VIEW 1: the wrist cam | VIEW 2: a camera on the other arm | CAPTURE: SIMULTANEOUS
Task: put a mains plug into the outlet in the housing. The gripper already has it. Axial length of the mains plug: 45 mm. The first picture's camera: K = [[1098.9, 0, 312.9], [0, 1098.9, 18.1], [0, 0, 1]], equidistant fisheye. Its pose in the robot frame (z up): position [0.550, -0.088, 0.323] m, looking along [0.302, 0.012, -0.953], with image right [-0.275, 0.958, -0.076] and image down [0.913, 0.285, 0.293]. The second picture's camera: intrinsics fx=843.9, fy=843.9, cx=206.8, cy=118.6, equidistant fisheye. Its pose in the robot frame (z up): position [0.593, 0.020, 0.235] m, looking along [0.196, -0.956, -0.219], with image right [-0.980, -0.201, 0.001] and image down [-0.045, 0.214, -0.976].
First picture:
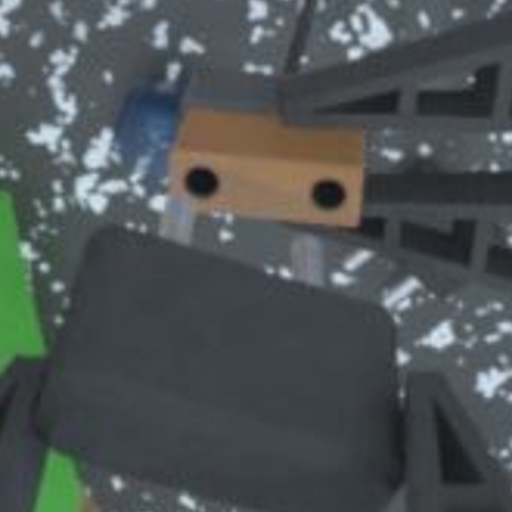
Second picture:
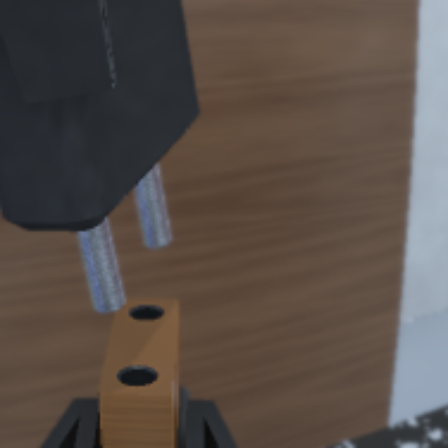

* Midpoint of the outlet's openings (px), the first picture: [264, 189]
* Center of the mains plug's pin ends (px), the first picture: [244, 224]
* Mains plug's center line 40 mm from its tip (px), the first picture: [222, 435]
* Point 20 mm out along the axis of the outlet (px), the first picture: [250, 255]
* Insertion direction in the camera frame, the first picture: [0.05, -0.30, 0.95]
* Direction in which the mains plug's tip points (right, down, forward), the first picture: [0.01, -0.44, 0.90]
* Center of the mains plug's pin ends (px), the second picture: [135, 273]
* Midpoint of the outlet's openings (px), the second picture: [142, 341]
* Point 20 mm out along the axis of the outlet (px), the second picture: [138, 214]
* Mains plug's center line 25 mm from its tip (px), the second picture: [101, 107]
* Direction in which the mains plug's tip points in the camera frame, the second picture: [0.15, 0.95, 0.29]
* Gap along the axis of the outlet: 10.2 mm
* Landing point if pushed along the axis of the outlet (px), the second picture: [137, 336]
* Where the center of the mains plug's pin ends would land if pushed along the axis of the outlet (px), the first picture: [252, 192]
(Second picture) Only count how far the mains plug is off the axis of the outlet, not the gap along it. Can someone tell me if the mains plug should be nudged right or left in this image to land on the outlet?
It should be nudged right.
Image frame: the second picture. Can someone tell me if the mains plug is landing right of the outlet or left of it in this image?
It's landing left of it.
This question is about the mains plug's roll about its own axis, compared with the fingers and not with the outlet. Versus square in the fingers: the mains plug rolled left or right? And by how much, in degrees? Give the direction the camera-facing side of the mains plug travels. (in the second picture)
Left, 20.3°
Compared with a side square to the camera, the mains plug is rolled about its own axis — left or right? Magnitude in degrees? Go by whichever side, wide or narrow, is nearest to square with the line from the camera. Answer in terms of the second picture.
Left, 26.9°
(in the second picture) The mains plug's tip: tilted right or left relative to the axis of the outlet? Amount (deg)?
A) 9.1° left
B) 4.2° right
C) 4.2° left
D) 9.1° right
D
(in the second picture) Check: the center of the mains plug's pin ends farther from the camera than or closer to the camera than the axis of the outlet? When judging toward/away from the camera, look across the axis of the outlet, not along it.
Farther
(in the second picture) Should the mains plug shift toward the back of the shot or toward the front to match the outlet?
Toward the front
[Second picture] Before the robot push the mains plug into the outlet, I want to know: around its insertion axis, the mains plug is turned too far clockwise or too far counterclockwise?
Too far clockwise
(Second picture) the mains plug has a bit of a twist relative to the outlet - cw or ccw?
cw
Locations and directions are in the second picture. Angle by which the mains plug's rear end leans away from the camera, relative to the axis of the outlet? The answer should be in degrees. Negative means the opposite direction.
-2.1
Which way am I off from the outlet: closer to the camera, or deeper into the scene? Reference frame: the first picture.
Deeper into the scene.
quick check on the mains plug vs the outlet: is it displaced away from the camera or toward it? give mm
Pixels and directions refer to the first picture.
away from the camera, 1.0 mm
